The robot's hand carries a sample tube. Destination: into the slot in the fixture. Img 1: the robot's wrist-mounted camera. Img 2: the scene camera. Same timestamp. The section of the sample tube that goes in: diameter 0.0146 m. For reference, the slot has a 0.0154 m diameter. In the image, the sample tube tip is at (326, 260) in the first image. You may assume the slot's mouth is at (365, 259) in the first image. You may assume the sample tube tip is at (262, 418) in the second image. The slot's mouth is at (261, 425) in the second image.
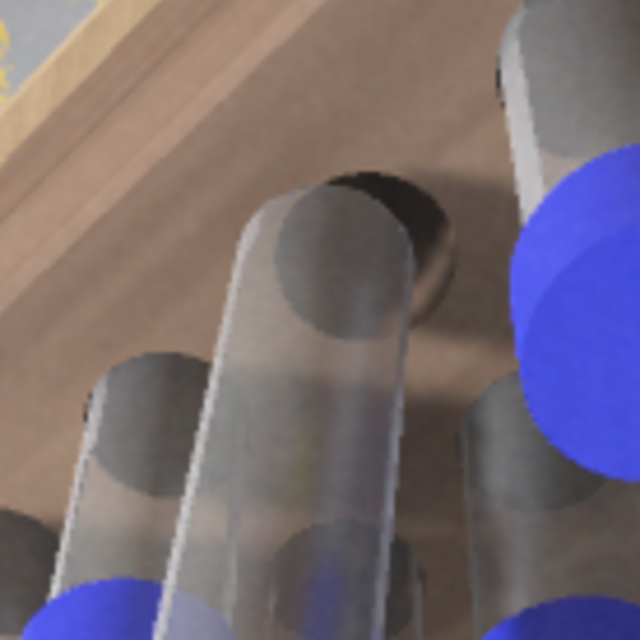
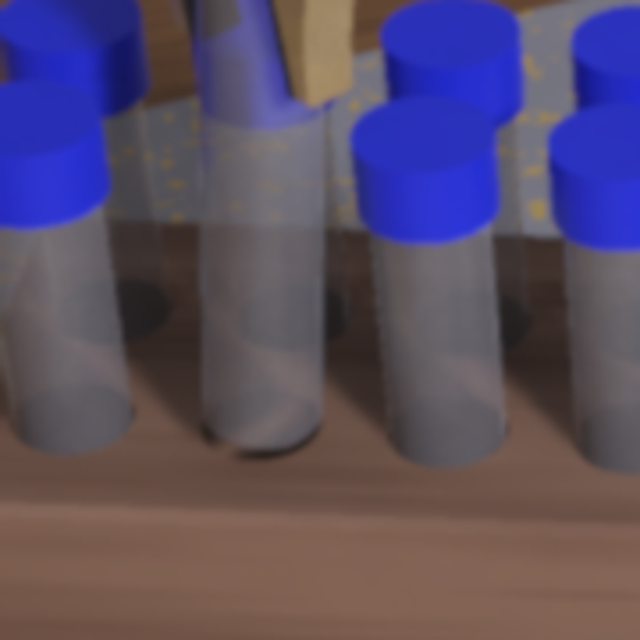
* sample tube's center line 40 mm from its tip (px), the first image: (279, 566)
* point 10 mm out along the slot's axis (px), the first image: (365, 316)
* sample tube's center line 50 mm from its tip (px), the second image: (261, 90)
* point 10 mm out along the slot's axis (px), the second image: (253, 362)
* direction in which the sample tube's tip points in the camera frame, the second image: [-0.15, 0.79, 0.60]
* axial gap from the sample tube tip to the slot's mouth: 3.7 mm
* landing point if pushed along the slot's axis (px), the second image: (265, 441)
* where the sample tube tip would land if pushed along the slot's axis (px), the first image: (326, 240)

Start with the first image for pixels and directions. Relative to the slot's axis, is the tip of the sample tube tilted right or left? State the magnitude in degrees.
right, 4°

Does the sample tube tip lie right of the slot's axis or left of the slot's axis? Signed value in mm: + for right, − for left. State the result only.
-3.3

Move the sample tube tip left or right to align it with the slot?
right

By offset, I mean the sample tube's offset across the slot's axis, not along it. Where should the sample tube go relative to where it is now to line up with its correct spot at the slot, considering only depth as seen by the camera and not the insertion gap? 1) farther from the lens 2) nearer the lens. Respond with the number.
1

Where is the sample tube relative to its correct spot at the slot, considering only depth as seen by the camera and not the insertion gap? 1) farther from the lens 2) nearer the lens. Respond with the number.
2

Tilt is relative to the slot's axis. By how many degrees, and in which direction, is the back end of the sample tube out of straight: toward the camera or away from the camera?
4°, away from the camera
